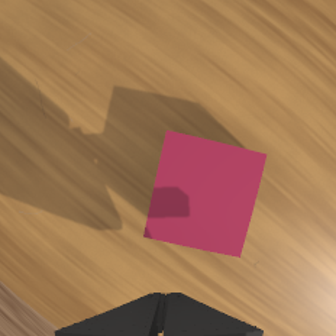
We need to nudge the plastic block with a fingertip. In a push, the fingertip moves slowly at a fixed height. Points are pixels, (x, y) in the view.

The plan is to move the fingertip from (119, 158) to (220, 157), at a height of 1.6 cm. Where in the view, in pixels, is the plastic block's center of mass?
(202, 190)

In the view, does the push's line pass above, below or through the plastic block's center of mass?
Above it

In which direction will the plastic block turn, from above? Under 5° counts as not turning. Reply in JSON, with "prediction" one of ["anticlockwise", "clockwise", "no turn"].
{"prediction": "clockwise"}
